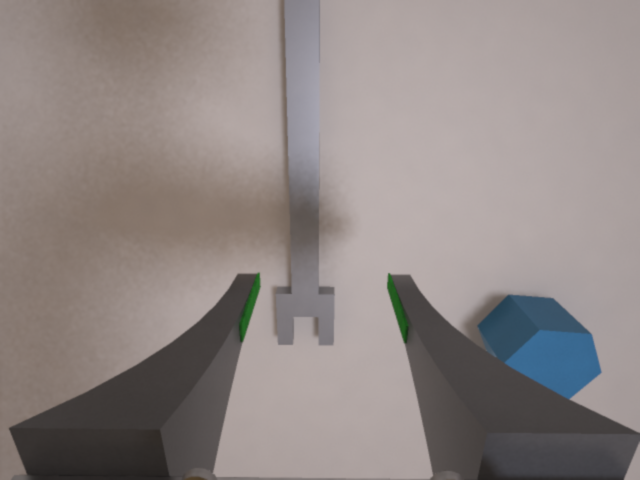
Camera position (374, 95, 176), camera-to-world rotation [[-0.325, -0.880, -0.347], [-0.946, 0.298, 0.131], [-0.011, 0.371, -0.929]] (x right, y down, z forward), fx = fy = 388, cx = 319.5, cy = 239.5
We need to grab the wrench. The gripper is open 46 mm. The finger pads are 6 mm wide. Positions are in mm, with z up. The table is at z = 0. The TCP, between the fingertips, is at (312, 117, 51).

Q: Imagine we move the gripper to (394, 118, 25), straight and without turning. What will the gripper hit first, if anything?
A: Nothing
